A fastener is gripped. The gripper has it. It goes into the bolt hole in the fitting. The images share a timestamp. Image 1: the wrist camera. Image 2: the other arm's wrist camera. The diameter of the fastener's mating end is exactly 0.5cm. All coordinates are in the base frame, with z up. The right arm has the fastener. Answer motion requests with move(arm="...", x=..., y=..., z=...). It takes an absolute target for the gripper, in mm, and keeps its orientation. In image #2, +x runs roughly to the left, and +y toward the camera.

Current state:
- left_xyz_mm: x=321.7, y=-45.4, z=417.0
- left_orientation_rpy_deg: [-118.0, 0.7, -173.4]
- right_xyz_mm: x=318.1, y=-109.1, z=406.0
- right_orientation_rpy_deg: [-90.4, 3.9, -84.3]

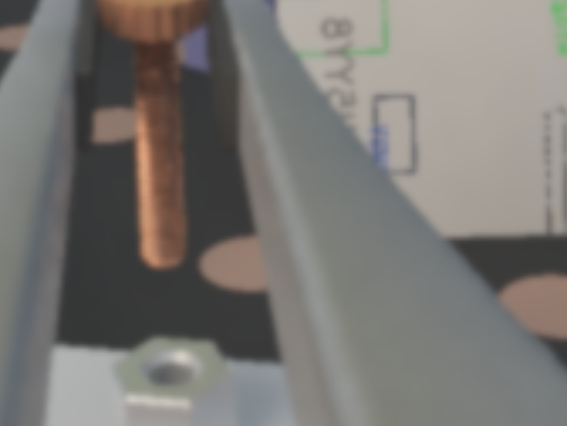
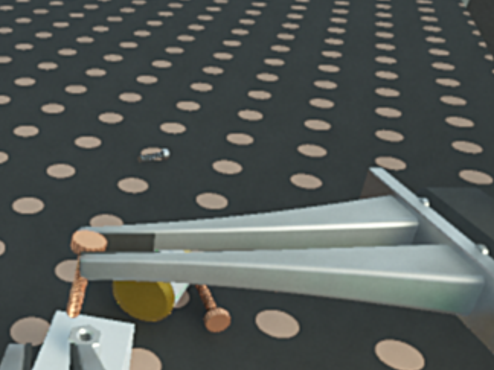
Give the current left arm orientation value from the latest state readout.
[-118.0, 0.7, -173.4]

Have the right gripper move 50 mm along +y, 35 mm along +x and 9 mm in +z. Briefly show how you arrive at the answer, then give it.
Now at x=318.1, y=-109.1, z=406.0
Move by x=35.0, y=50.0, z=9.0
x: 318.1 + 35.0 = 353.1
y: -109.1 + 50.0 = -59.1
z: 406.0 + 9.0 = 415.0
So: move(arm="right", x=353.1, y=-59.1, z=415.0)

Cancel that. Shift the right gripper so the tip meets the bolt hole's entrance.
move(arm="right", x=312.8, y=-109.6, z=395.0)
